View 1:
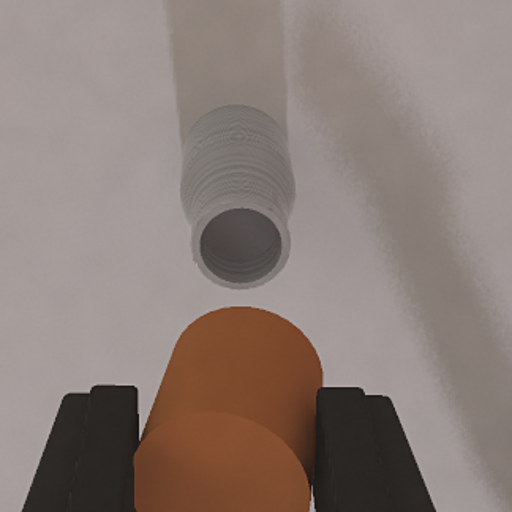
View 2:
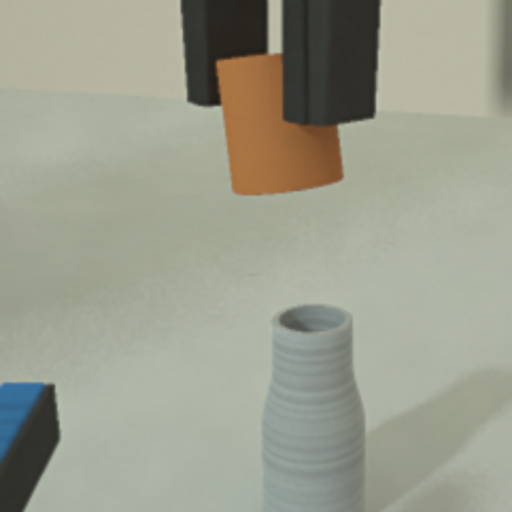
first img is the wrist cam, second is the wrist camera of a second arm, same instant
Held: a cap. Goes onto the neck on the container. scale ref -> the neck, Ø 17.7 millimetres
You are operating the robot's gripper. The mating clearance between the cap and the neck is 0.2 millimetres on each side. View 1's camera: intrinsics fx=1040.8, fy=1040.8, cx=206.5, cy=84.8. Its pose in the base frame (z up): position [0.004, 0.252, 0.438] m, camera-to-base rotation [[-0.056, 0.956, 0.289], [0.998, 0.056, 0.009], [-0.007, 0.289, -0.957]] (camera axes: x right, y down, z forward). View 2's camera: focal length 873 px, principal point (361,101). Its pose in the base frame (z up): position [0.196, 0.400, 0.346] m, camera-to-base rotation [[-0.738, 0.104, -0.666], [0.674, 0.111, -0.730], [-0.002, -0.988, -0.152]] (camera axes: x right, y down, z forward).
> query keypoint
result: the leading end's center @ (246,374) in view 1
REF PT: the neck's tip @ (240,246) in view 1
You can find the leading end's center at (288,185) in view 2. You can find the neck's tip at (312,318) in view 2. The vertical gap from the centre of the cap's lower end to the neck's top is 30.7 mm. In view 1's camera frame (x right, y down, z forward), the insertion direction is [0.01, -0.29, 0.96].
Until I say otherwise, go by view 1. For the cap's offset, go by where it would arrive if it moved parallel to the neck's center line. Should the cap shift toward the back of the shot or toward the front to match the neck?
Toward the front
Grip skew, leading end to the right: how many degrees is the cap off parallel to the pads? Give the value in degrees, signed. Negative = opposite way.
9
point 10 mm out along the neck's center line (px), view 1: (242,272)
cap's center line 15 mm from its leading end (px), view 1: (232,434)
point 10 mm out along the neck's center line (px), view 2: (311,274)
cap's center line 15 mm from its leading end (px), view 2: (279,112)
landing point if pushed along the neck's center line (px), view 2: (290,327)
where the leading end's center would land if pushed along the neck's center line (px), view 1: (241,278)
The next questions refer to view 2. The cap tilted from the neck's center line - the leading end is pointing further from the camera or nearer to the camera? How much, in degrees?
7 degrees nearer
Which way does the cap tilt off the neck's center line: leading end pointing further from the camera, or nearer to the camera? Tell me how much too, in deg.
7 degrees nearer
